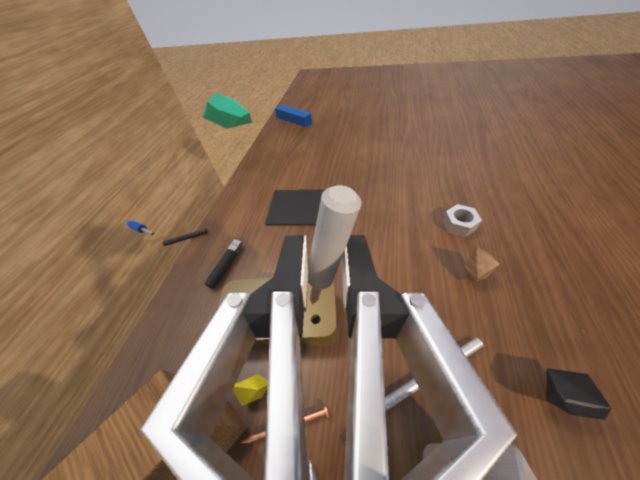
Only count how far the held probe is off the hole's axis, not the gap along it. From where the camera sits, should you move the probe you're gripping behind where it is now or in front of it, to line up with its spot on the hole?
Behind

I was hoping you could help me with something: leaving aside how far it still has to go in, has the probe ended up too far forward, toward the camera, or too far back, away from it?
forward

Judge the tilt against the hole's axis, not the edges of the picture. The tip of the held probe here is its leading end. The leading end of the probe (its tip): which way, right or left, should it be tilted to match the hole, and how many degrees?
Right, 14°

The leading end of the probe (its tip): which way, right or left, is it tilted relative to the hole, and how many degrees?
Left, 14°

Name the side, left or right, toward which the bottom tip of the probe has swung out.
left
